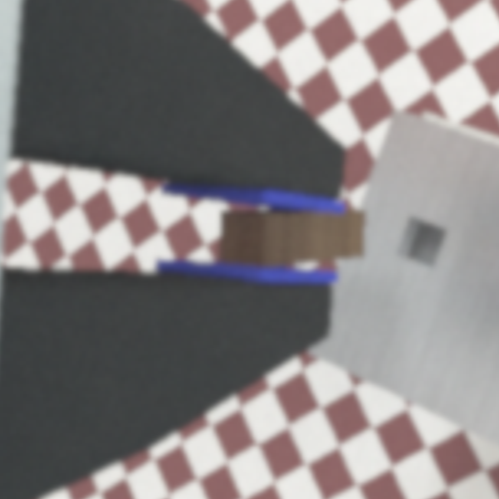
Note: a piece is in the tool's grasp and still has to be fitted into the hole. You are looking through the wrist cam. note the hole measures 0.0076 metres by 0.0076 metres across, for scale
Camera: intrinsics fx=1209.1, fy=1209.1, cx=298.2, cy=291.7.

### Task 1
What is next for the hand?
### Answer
Tilt the piece's rear end 5° toward the top of the picture, pivoting on its tip. Roll it 16° clockwise, as seen from its rear end. Move the piece 1.2 mm to the near side. Then guide it straight in.
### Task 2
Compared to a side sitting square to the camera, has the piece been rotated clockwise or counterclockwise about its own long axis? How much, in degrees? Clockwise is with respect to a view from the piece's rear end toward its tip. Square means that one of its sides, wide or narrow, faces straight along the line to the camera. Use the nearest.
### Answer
Clockwise, 8°
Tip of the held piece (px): (344, 231)
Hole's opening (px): (421, 243)
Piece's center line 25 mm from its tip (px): (254, 238)
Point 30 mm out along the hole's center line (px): (339, 233)
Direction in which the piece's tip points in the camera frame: [0.53, -0.08, 0.85]
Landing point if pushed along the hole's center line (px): (415, 240)
